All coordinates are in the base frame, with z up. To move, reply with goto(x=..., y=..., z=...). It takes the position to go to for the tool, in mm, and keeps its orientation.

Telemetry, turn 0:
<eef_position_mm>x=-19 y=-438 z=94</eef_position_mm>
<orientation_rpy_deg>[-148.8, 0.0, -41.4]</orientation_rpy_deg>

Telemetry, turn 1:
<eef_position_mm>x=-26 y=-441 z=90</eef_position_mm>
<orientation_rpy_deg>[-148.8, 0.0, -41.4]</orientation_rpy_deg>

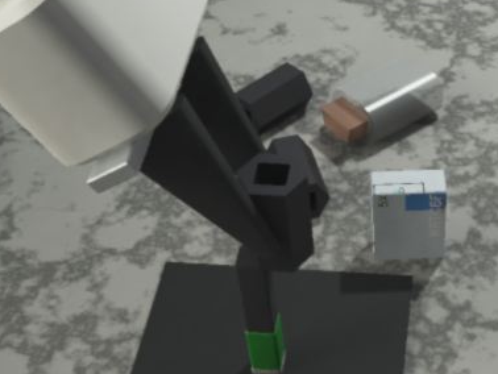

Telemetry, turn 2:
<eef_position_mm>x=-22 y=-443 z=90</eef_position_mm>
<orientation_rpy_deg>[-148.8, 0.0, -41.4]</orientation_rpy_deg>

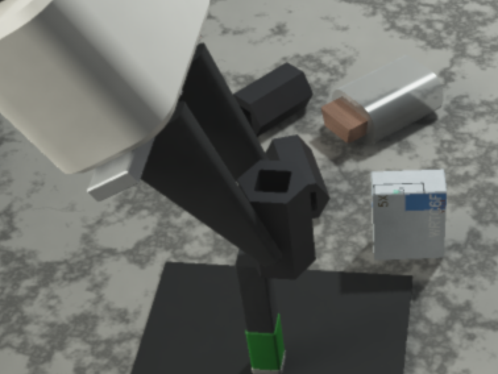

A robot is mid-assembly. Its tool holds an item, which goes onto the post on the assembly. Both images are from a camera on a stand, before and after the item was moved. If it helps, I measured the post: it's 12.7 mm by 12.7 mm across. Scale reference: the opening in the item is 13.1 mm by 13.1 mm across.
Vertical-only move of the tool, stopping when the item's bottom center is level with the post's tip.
goto(x=-22, y=-443, z=90)
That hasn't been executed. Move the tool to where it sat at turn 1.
goto(x=-26, y=-441, z=90)
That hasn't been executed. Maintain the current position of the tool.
goto(x=-22, y=-443, z=90)
